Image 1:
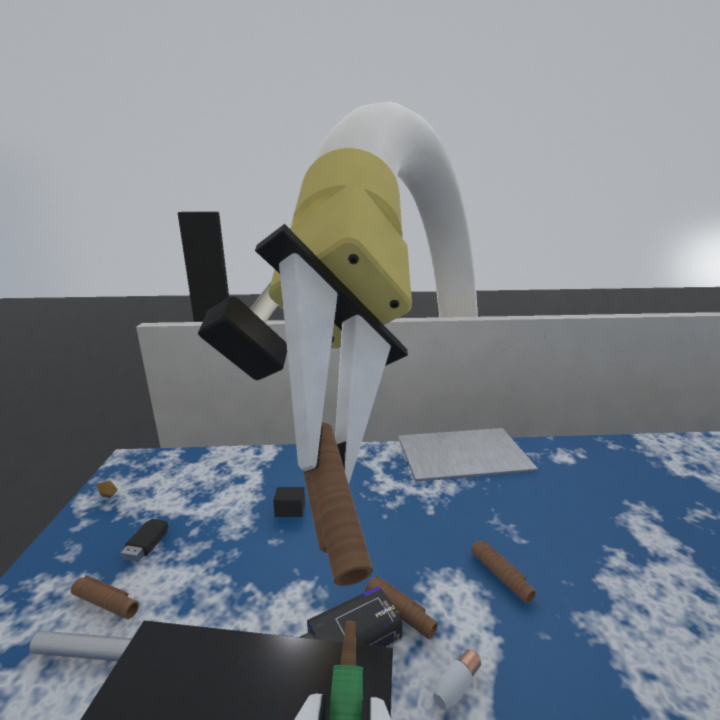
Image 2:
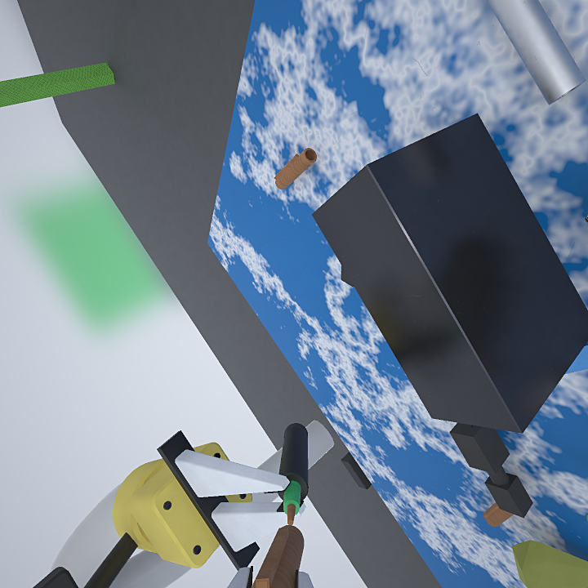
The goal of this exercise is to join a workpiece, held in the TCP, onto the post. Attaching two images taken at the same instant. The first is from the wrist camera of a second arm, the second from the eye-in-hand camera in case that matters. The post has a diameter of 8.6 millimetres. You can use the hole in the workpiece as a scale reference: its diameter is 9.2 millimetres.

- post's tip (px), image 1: (350, 621)
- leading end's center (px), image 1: (353, 576)
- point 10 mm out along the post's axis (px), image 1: (353, 582)
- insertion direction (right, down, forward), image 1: [-0.05, 0.76, -0.65]
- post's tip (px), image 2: (290, 522)
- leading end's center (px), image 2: (289, 542)
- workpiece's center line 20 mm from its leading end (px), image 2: (282, 562)
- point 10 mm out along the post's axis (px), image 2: (289, 539)
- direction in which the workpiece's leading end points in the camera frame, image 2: [0.11, 0.32, 0.94]
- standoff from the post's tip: 12 mm
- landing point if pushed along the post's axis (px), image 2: (290, 523)
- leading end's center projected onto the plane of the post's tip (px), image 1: (351, 621)

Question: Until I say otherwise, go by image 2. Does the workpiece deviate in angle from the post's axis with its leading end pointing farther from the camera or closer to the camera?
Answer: farther

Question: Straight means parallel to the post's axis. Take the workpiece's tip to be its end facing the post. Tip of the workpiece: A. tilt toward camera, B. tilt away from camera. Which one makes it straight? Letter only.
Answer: A

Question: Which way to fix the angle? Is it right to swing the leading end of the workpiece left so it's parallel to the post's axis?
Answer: yes
